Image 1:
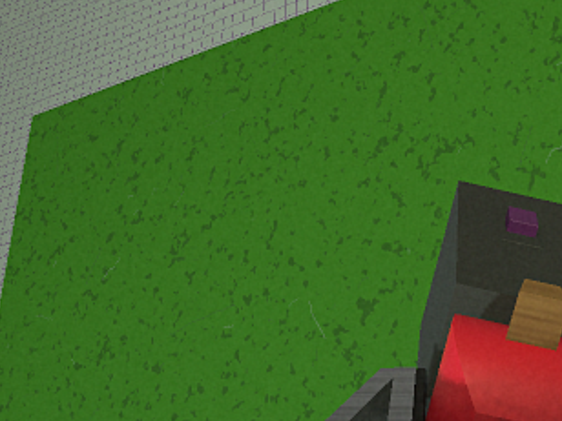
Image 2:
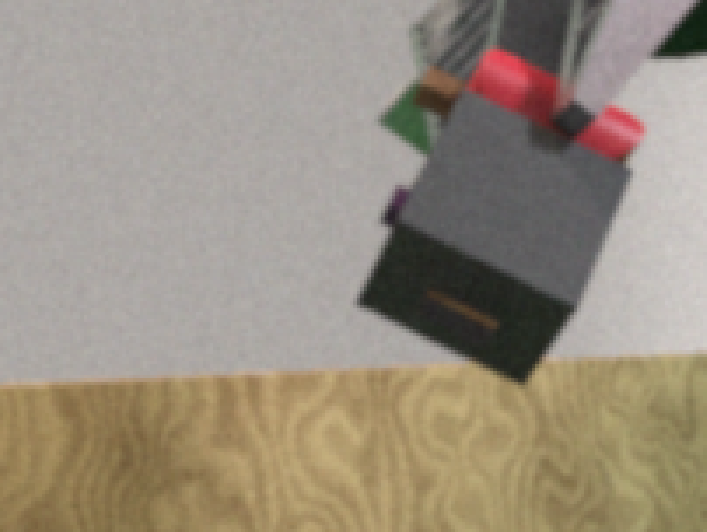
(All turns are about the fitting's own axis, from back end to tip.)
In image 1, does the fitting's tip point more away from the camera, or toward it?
Away
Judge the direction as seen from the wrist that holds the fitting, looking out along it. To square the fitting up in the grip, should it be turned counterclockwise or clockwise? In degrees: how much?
13° counterclockwise
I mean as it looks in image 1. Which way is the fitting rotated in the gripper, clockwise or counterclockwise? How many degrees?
13° clockwise
